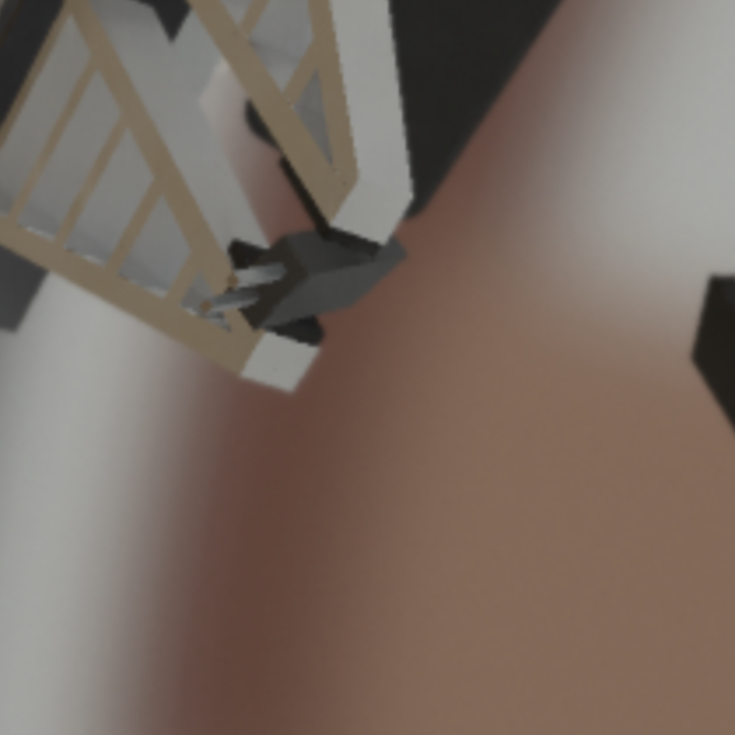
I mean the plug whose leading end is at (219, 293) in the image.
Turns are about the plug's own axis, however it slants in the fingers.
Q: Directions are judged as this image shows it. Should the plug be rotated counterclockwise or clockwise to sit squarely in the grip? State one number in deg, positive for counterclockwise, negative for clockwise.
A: 15.1
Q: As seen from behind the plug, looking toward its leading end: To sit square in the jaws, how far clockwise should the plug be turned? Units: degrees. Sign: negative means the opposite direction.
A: 15.1
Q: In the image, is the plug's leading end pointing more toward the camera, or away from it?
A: toward
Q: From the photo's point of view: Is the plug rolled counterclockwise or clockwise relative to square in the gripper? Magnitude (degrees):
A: 15.1 degrees clockwise
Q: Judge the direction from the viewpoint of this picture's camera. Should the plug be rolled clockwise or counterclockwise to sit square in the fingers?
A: counterclockwise
